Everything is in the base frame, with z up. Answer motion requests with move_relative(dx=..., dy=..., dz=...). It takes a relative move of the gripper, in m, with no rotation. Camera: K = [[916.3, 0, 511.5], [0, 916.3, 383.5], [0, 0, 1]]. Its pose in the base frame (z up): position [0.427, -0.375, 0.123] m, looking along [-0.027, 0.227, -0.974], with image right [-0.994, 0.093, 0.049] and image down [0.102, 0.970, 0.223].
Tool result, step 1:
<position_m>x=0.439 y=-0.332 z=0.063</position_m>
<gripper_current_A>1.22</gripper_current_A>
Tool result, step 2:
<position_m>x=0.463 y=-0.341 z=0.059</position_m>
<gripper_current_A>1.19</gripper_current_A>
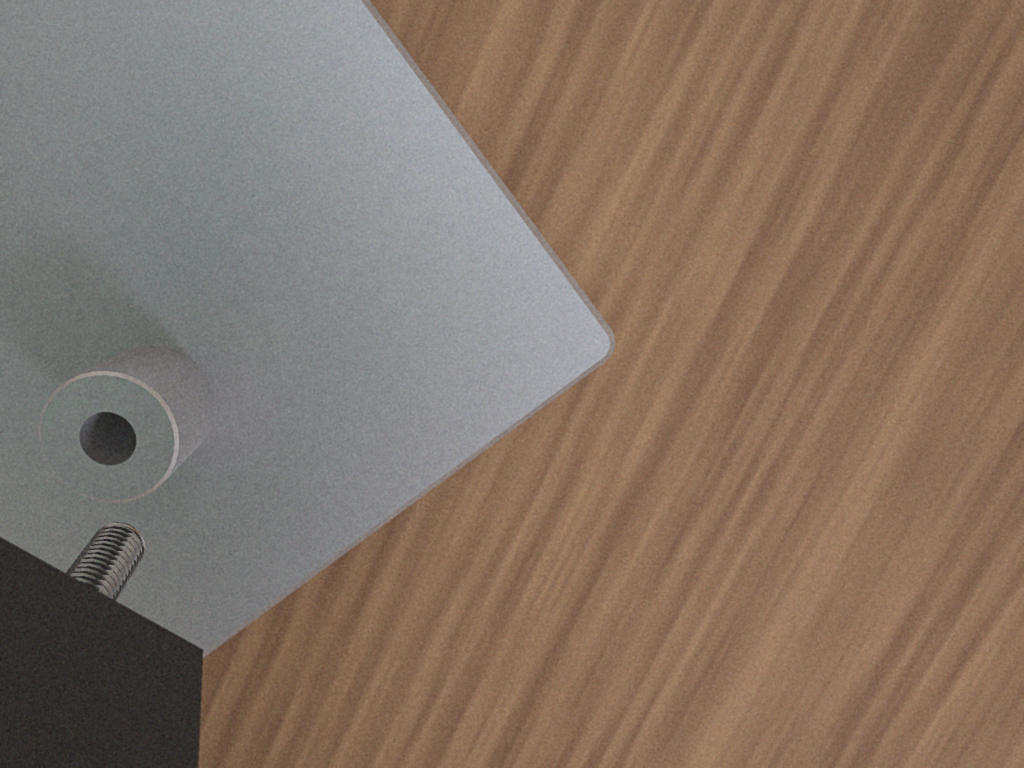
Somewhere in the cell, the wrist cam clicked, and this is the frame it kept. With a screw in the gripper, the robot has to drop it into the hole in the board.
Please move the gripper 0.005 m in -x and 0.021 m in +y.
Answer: move_relative(dx=-0.005, dy=0.021, dz=0.000)
